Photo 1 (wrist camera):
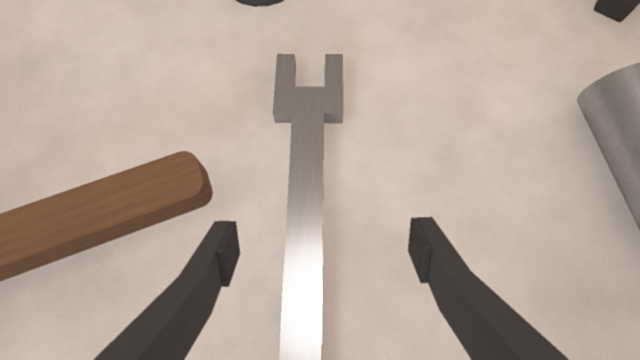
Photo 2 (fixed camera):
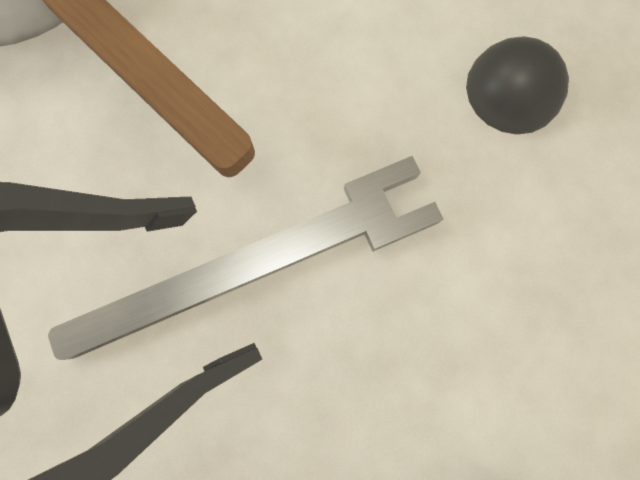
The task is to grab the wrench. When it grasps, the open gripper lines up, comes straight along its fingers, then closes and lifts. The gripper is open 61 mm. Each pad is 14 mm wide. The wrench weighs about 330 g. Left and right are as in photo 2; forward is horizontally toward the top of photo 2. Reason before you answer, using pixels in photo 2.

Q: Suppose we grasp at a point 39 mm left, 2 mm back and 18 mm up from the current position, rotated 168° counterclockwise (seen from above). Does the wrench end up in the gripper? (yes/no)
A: Open fingertips: [97, 208] and [120, 359]
Their height above the table: 68 mm
Way in: clear.
Between the pads: nothing. They close 74 mm to the side of it.
Answer: no
